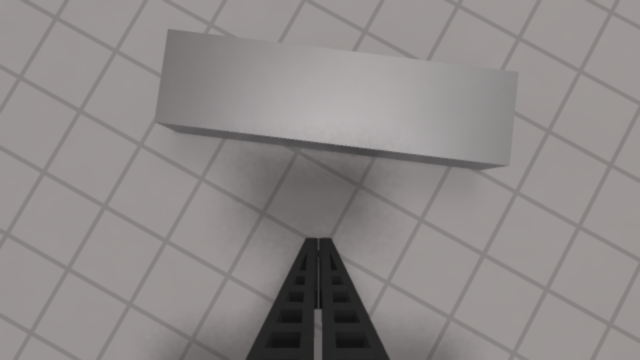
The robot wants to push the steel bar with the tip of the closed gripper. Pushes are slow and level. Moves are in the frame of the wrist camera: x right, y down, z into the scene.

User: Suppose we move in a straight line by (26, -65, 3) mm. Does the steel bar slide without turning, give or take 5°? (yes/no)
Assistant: no

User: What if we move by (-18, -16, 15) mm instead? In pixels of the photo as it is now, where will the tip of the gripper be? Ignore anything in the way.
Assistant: (280, 207)

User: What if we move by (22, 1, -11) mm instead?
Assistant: (372, 254)
